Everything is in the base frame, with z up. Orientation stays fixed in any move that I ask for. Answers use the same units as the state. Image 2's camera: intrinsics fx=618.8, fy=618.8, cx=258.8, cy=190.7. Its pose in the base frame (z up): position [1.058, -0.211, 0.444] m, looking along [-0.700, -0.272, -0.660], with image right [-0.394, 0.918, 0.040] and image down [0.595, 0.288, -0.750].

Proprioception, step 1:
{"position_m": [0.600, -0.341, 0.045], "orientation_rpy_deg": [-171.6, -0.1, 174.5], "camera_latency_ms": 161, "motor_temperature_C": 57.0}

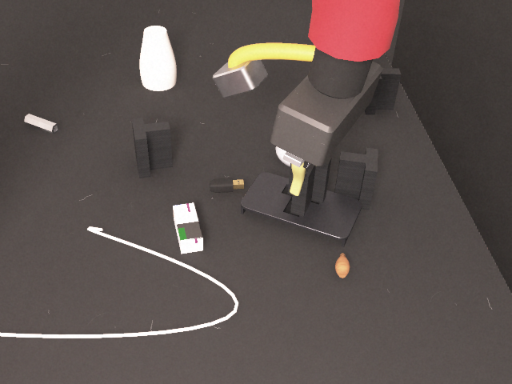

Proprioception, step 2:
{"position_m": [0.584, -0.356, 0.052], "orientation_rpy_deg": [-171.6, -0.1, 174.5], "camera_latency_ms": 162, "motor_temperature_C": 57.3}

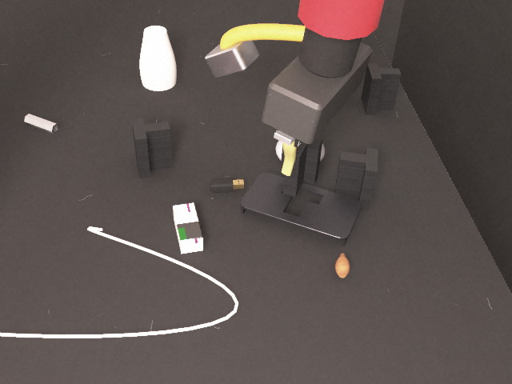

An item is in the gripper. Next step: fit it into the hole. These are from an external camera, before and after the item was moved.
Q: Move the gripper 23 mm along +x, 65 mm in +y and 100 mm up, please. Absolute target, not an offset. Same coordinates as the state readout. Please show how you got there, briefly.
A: Now at [0.584, -0.356, 0.052]
Move by [0.023, 0.065, 0.100]
x: 0.584 + 0.023 = 0.607
y: -0.356 + 0.065 = -0.291
z: 0.052 + 0.100 = 0.152
=> [0.607, -0.291, 0.152]
